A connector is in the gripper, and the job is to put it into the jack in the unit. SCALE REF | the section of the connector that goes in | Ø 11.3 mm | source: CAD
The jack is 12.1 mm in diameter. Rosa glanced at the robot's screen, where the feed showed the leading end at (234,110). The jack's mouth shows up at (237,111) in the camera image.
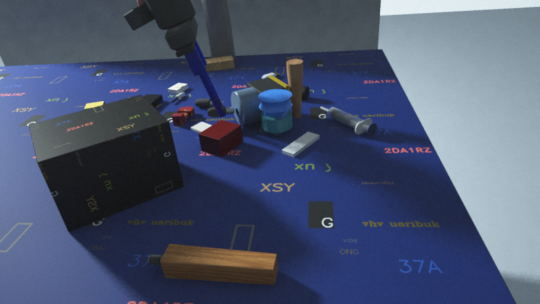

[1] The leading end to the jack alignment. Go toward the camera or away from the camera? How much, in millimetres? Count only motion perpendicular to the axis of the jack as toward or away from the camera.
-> Unclear from this view: somewhere between 23 mm toward and 1 mm toward. I'd look again from closer, or from another side.

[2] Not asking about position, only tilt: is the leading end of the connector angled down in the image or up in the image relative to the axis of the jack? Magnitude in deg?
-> down, 10°

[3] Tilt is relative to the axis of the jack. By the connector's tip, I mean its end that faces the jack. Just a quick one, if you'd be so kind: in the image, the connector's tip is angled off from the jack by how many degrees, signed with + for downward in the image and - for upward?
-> +10°

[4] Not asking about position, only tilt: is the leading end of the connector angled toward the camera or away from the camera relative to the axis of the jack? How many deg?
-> Can't tell exactly from this view: somewhere between 35° toward and 5° toward. A closer look or another angle would help.
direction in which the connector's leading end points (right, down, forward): [0.99, -0.10, 0.09]
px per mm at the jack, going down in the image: 0.6
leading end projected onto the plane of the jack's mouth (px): (235,110)
